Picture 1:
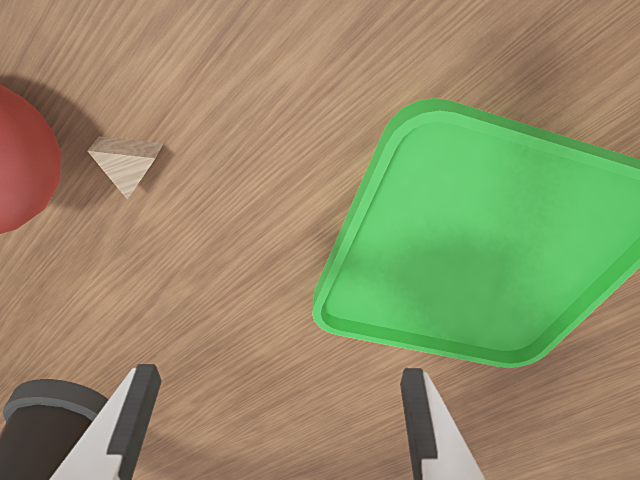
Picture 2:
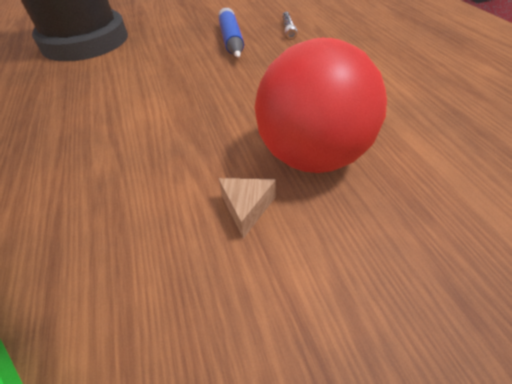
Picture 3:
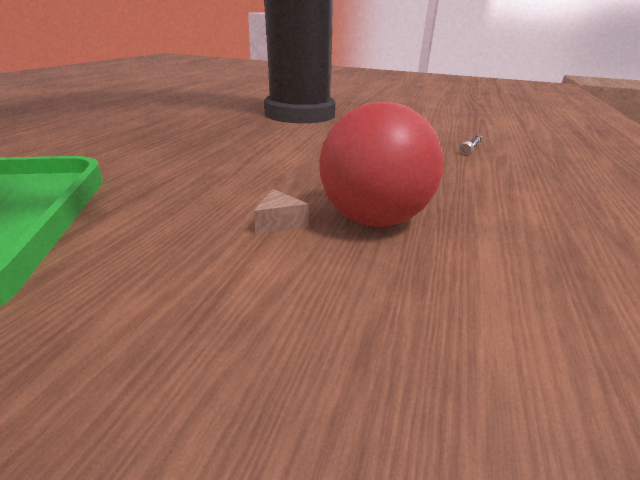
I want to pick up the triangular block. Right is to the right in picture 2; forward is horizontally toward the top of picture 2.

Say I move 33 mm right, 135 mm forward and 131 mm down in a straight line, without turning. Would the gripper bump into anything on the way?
Yes
